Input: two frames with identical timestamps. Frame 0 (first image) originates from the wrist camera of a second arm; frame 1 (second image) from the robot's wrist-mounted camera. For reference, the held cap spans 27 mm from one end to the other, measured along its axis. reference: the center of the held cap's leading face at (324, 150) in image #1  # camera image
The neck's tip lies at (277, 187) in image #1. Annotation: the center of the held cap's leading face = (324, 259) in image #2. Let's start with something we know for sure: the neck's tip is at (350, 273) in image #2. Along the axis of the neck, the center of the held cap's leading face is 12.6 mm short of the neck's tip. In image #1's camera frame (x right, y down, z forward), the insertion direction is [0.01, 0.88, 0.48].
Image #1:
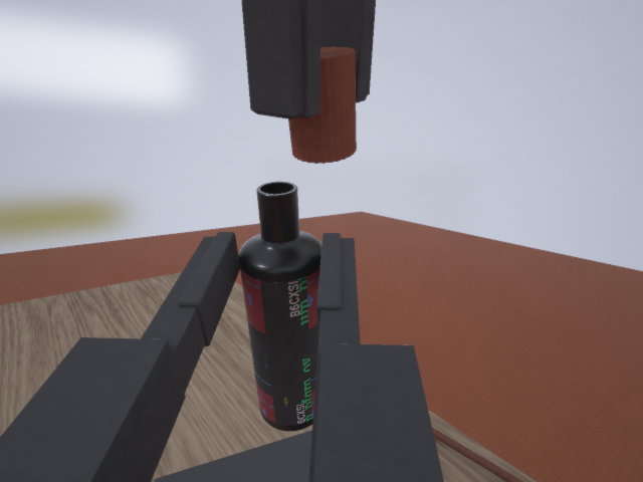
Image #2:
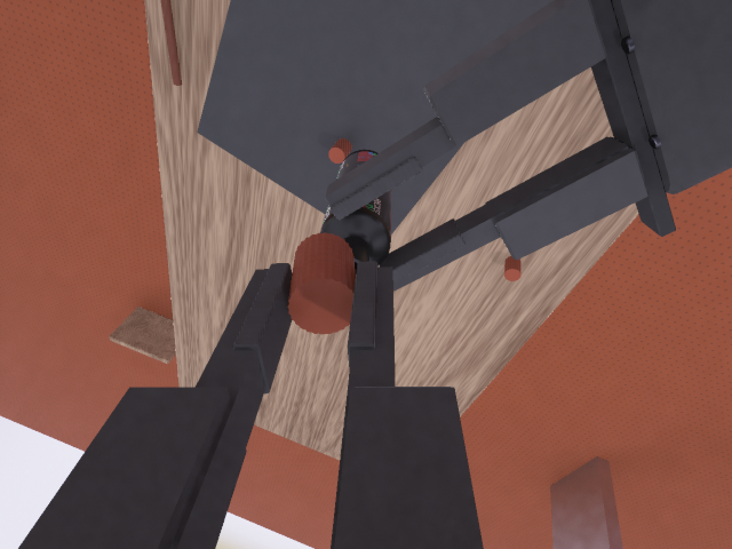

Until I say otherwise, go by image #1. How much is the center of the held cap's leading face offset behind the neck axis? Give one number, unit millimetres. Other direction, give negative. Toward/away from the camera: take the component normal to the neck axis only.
-3

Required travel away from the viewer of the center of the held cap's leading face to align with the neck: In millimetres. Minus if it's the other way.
3

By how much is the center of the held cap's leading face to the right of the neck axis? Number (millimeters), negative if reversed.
15

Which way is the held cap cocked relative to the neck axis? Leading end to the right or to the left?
Right

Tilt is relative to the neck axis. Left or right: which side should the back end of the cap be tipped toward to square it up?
Right

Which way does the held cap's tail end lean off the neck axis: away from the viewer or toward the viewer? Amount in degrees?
6 degrees toward

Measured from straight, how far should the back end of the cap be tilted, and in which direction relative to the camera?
6°, away from the camera

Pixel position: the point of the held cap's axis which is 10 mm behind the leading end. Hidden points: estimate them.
(322, 117)

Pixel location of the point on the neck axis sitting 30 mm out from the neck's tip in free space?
(269, 89)

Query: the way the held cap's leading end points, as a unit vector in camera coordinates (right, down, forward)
[0.07, 0.82, 0.57]

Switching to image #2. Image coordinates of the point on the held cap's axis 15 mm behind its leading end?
(323, 284)

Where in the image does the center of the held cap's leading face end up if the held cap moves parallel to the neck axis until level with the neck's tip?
(329, 240)

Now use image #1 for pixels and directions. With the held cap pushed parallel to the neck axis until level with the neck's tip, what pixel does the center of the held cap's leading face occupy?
(324, 189)
